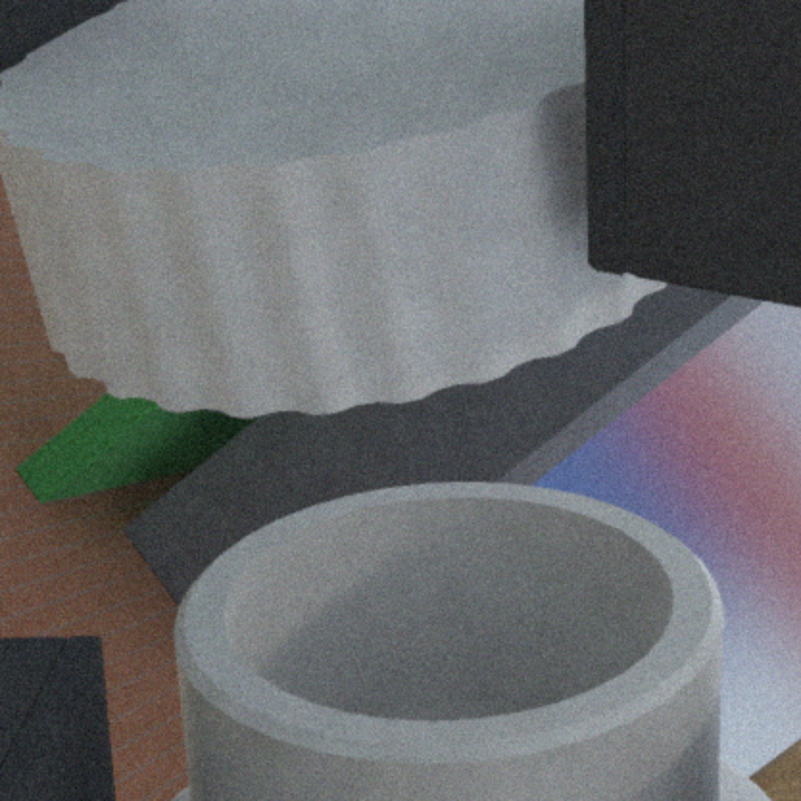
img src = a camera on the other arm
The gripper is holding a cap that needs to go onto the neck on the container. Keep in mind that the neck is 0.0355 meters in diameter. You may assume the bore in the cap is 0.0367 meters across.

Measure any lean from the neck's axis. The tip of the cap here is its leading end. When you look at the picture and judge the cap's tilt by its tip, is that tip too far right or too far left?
The tip is too far right.
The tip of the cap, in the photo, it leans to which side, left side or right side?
right
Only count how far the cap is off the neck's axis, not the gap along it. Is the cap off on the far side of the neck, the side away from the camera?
Yes
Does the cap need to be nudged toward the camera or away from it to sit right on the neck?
Toward it
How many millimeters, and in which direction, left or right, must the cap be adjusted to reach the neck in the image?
3.8 mm, right
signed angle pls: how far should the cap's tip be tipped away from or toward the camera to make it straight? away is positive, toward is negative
-5°
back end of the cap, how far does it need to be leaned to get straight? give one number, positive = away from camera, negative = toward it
+5°
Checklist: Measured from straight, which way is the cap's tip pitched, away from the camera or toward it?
The tip is pitched 5° away from the camera.
